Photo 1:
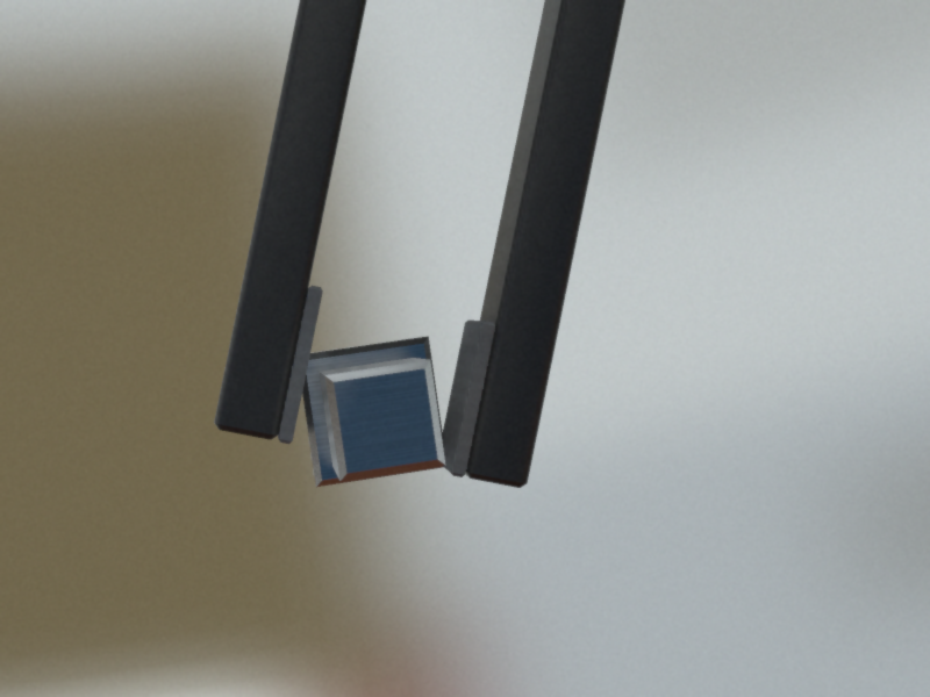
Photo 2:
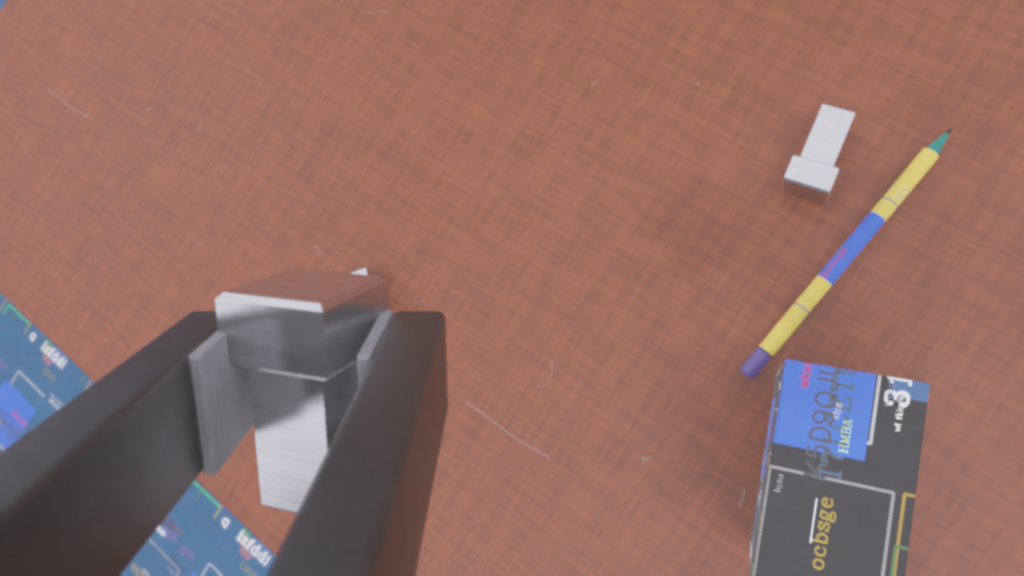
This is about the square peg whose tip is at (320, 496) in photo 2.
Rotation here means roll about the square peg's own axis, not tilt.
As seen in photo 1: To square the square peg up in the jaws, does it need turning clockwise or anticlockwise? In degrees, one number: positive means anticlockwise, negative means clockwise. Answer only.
-20
